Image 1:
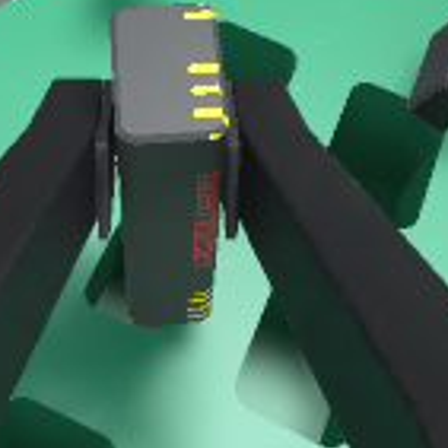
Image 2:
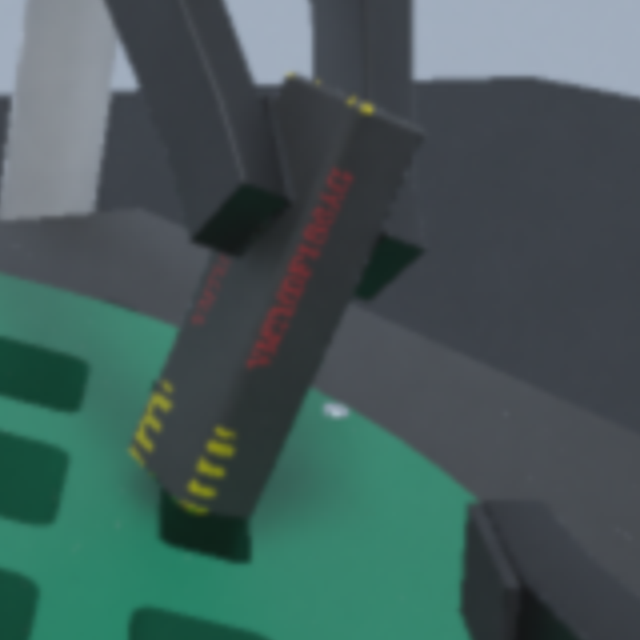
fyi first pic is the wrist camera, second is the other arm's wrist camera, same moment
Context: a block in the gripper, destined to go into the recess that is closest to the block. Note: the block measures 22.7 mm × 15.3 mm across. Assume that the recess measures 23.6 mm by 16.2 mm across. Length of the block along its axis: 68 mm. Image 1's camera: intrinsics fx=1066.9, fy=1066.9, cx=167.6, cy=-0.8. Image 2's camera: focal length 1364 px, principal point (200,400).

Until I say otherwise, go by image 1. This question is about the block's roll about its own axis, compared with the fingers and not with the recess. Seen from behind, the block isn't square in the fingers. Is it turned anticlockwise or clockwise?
anticlockwise
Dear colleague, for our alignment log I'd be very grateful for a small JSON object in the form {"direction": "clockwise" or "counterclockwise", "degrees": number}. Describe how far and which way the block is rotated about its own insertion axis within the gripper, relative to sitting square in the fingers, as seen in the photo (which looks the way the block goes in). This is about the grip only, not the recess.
{"direction": "counterclockwise", "degrees": 4}
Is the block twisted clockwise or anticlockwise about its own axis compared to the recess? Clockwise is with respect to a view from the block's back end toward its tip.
Anticlockwise
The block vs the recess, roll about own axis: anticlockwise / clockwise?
Anticlockwise
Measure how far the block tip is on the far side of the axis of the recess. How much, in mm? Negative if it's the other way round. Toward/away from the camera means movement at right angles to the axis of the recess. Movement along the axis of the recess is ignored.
-1.5
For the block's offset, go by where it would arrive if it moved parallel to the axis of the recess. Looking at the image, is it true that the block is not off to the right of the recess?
No
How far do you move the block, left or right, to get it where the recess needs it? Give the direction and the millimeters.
4.4 mm left
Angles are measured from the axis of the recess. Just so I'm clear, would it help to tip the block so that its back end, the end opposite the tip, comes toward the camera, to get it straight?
No
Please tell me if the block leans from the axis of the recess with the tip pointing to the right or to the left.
Right
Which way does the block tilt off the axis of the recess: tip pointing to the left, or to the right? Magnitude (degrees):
Right, 7 deg
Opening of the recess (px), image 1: (142,266)
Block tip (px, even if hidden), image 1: (166,267)
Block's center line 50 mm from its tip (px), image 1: (167,134)
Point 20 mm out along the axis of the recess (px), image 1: (156,218)
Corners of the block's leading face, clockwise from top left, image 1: (127,218), (197,214), (207,319), (133,324)
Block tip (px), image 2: (187,485)
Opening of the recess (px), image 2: (204,524)
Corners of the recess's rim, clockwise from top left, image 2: (160,483), (248,506), (253,568), (156,543)
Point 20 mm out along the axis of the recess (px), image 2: (238,417)
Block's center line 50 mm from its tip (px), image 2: (308,208)
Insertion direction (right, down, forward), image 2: [-0.28, 0.90, 0.34]
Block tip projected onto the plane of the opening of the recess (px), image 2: (178,515)
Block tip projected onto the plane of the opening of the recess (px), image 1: (162,280)
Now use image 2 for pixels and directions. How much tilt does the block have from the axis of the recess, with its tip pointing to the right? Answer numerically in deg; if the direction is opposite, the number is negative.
-6
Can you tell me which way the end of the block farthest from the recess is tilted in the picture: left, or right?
Right
